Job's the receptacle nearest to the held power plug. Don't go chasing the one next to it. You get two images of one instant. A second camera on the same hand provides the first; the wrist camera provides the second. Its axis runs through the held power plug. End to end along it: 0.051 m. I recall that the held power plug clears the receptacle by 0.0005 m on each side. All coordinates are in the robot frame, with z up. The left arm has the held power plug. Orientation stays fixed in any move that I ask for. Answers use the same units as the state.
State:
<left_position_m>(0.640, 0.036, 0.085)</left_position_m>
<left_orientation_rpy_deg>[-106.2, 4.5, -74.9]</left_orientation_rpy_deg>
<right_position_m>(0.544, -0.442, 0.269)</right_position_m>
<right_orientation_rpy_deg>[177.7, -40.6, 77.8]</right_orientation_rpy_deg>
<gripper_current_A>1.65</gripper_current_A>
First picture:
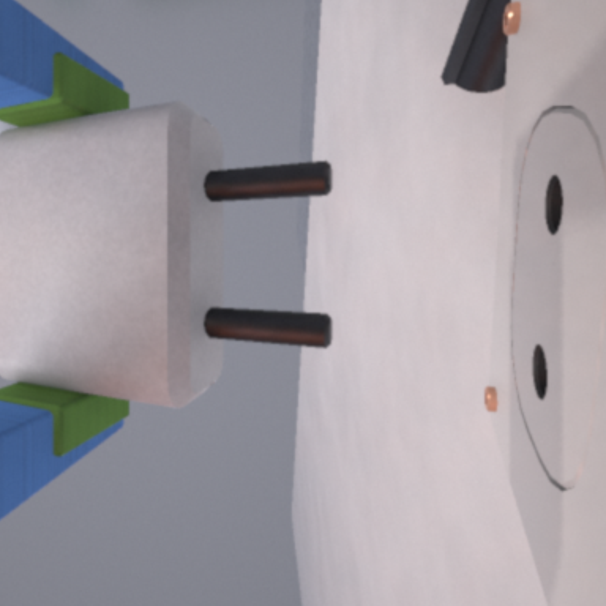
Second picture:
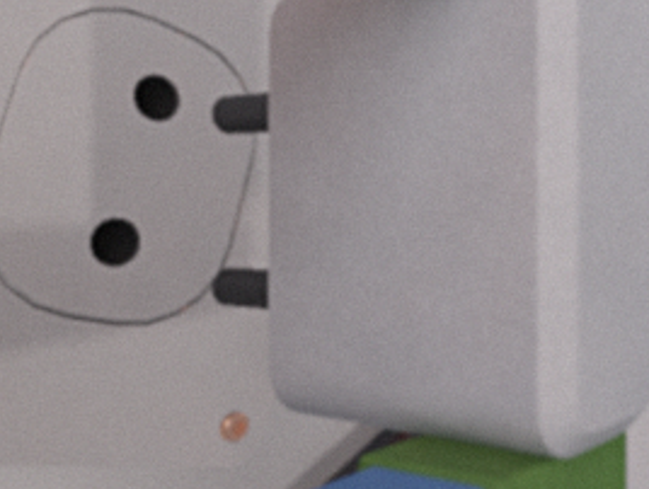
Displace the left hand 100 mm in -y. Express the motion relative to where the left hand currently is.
(0.000, -0.100, 0.000)

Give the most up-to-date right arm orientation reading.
[177.7, -40.6, 77.8]
